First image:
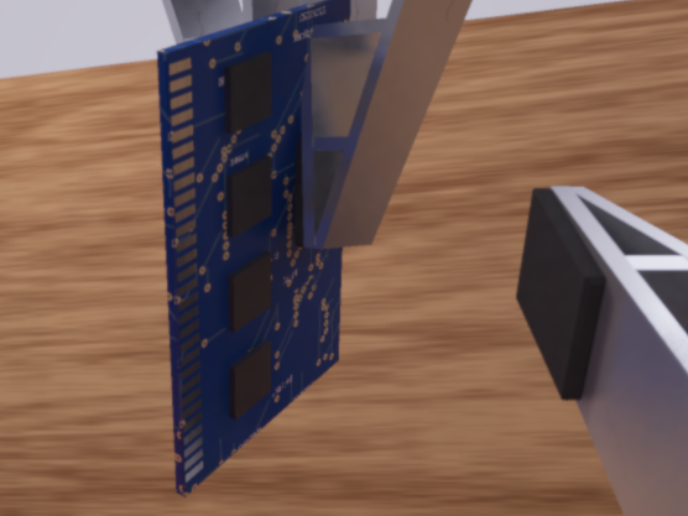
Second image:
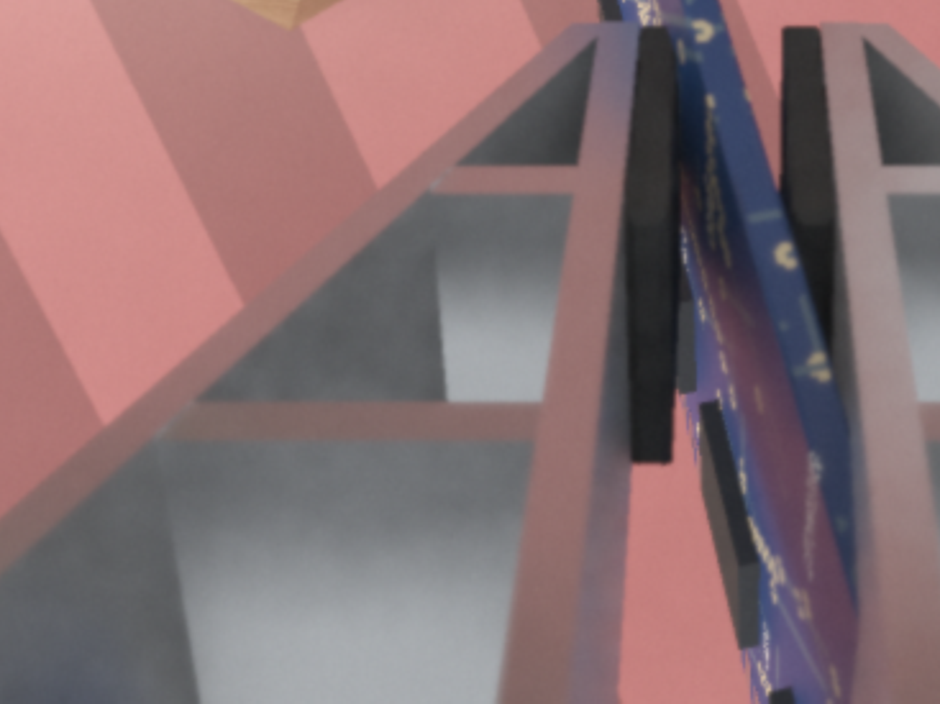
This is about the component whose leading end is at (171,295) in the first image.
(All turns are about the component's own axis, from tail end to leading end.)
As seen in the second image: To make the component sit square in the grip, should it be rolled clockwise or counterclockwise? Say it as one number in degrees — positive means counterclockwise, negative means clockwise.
-13

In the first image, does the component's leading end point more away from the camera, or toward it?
Toward

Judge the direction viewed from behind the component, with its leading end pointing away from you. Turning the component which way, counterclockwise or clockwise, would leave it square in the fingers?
Clockwise
